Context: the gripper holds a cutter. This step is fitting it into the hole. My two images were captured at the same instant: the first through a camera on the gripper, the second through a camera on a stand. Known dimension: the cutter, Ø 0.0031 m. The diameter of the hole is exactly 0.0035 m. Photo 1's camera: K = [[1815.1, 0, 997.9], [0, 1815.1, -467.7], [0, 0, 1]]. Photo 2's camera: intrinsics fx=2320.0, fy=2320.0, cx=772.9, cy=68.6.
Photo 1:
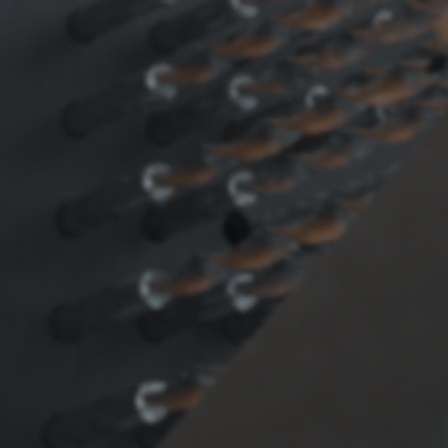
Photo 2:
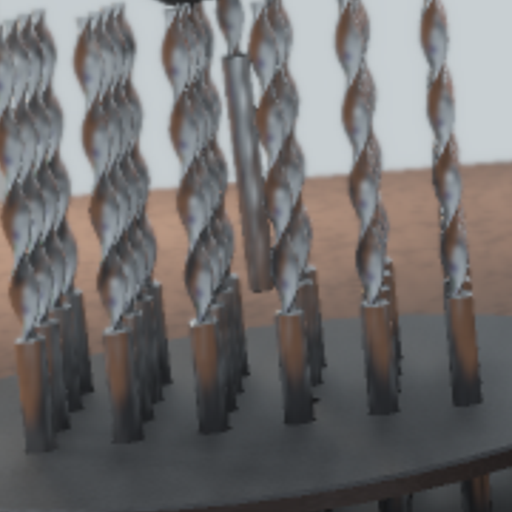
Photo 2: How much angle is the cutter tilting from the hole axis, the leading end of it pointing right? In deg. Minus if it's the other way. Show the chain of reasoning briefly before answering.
Leading end at (263, 290)
30 mm back along its center line: (231, 26)
If it were straight, that would be at (236, 25)
The difference has a component of 5.3 px left
At about 9.2 px/mm, that's 5.3 / 9.2 = 0.6 mm
Its tail end leans asin(0.6 / 30) = 1° that way, so its leading end points right
=> 1
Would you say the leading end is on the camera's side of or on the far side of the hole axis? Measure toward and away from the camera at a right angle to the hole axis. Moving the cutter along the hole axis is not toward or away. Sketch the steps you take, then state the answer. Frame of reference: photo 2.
Photo 2: leading end at (263, 290), hole at (304, 401)
Photo 1: leading end at (262, 232), hole at (236, 229)
Let g be the gap along the axis, d the offset away from photo 2's camera, and s the offset to the right in photo 2
s ≈ -3.3 mm
In photo 2 it looks 13.0 mm out along the axis: 0.98 g + 0.22 d = 13.0
In photo 1 it looks 2.0 mm out along the axis: 0.67 g - 0.72 d + 0.2 s = 2.0
Solving: g = 11.7 mm, d = 7.2 mm
=> Far side
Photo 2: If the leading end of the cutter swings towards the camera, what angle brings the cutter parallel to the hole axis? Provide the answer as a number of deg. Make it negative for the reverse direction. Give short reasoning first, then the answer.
If it were straight, the cutter would be seen about 80° from end-on
It's seen about 79° from end-on
Its tail end leans 80 - 79 = 1° towards the camera, so its leading end points away from the camera
=> 1
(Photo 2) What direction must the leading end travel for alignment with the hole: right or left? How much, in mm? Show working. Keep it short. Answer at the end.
Leading end at (263, 290), hole at (304, 401)
Gap along the axis ≈ 11.7 mm
Pushed straight in, it lands at (273, 391)
Its miss has a component of 29.7 px left
Scale that way ≈ 9.15 px/mm
Offset = 29.7 / 9.15 = 3.2 mm
=> Right, 3.2 mm
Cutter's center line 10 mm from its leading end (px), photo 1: (342, 203)
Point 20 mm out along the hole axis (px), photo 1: (384, 169)
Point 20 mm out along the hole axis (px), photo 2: (286, 223)
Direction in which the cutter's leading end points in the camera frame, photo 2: [0.09, 0.99, 0.12]
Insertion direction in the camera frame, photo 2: [0.08, 0.99, 0.10]
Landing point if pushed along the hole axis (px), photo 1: (175, 267)
